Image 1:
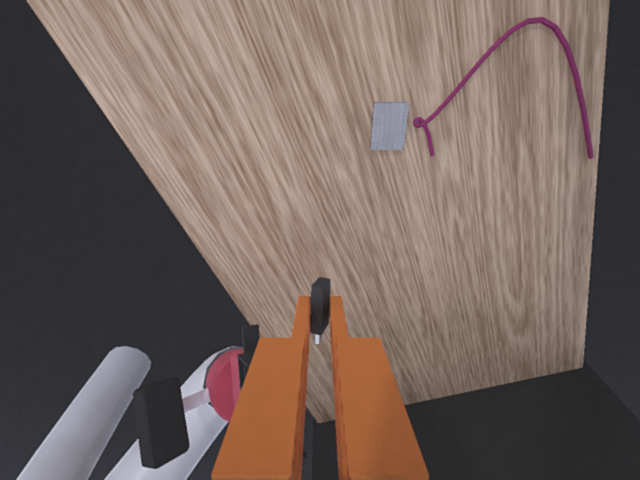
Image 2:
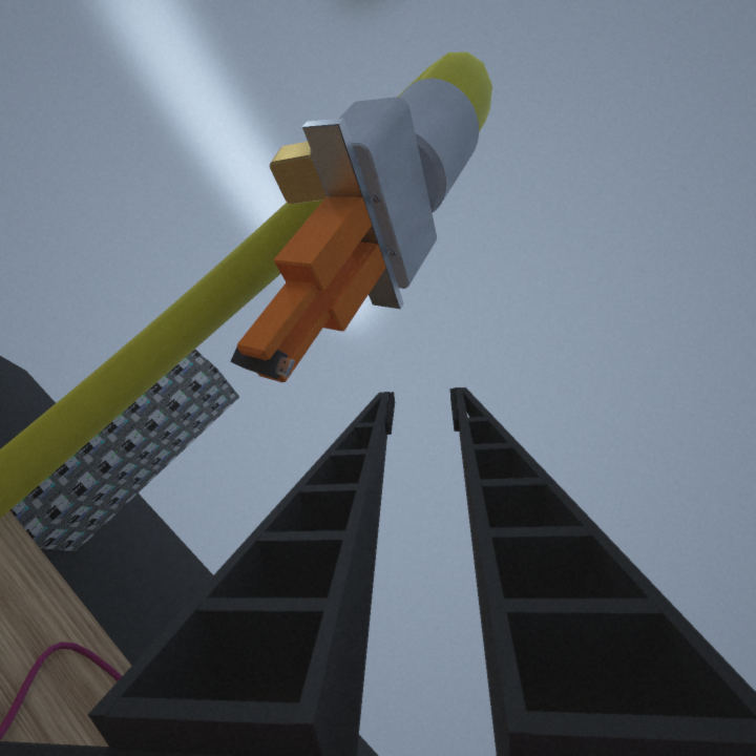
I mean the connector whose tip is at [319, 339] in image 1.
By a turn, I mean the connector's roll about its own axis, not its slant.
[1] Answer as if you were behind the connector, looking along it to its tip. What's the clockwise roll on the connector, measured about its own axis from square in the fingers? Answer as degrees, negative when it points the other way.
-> +20.3
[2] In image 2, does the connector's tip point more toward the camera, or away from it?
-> toward
